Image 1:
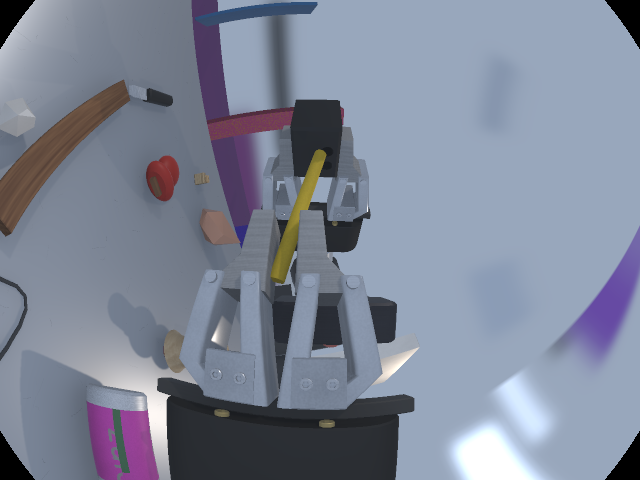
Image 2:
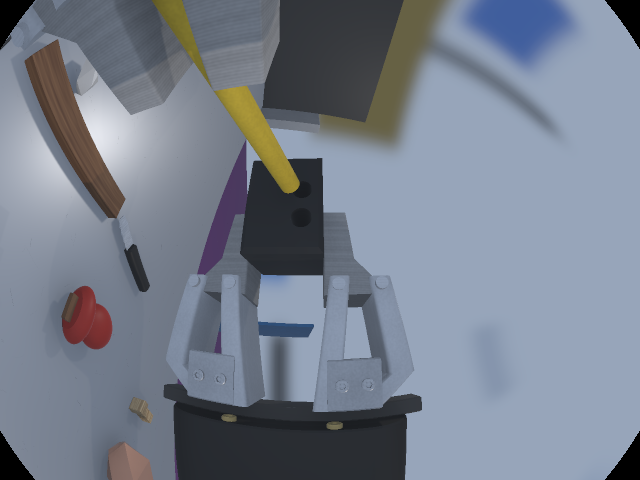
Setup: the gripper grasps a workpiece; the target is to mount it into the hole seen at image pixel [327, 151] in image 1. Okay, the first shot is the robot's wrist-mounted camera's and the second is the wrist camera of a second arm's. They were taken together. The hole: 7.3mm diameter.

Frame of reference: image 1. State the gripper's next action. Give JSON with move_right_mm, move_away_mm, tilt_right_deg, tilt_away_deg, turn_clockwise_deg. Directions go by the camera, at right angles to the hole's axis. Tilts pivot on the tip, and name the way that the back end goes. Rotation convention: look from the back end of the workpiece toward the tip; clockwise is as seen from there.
{"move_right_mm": 4.0, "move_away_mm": 0.3, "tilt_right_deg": 13, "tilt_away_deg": 0, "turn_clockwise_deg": 0}
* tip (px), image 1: (320, 154)
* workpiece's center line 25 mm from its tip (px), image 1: (308, 185)
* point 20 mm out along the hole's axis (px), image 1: (327, 175)
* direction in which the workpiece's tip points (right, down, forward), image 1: [0.23, -0.86, 0.46]
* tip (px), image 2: (290, 184)
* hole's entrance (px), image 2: (302, 189)
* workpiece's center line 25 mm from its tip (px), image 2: (260, 136)
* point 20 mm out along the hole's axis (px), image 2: (297, 152)
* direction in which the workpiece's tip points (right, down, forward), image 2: [0.22, 0.33, 0.92]
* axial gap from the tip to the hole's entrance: 3 mm
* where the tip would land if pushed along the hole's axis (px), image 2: (291, 189)
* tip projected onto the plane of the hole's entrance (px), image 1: (320, 151)

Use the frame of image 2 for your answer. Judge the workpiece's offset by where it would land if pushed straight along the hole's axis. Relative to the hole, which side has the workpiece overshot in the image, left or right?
Left
